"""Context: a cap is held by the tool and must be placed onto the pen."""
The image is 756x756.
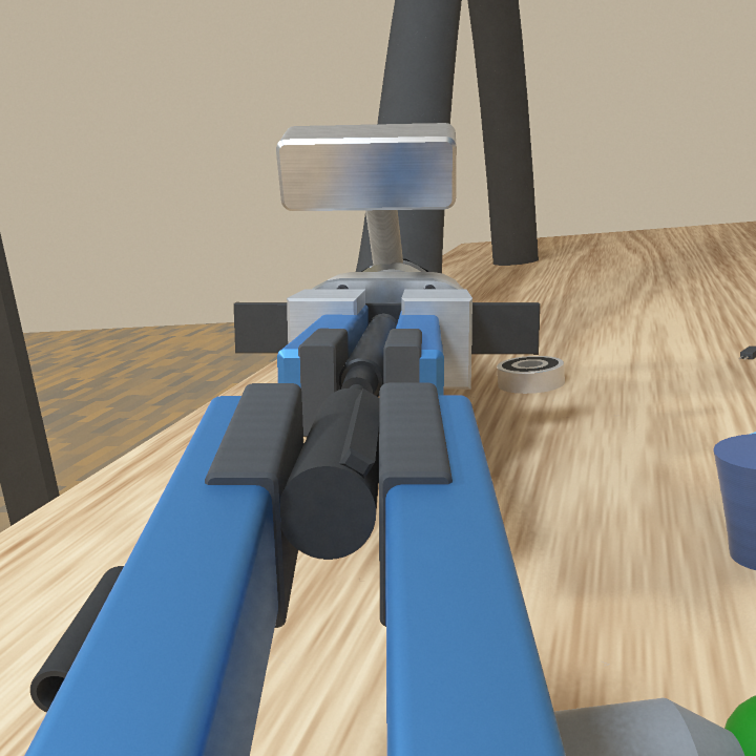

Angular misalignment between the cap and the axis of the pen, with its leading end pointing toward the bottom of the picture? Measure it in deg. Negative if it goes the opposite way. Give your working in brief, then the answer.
Leading end at (350, 420)
30 mm back along its center line: (338, 470)
If it were straight, that would be at (331, 469)
The difference has a component of 0.8 px toward the bottom of the picture
At about 6.62 px/mm, that's 0.8 / 6.62 = 0.1 mm
Its tail end leans asin(0.1 / 30) = 0° that way
=> 0

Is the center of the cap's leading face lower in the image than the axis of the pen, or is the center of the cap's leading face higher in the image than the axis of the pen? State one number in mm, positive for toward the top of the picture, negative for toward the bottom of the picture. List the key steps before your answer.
Leading end at (350, 420), pen at (353, 401)
Gap along the axis ≈ 26.6 mm
Pushed straight on, it lands at (362, 391)
Its miss has a component of 10.7 px toward the top of the picture
Scale that way ≈ 4.55 px/mm
Offset = 10.7 / 4.55 = 2.4 mm
=> +2.4

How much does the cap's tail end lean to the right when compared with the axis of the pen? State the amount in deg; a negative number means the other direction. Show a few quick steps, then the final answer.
Leading end at (350, 420)
30 mm back along its center line: (338, 470)
If it were straight, that would be at (331, 469)
The difference has a component of 6.5 px to the right
At about 6.85 px/mm, that's 6.5 / 6.85 = 0.9 mm
Its tail end leans asin(0.9 / 30) = 2° that way, so its leading end points to the left
=> +2
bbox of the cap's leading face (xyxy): [317, 388, 383, 452]
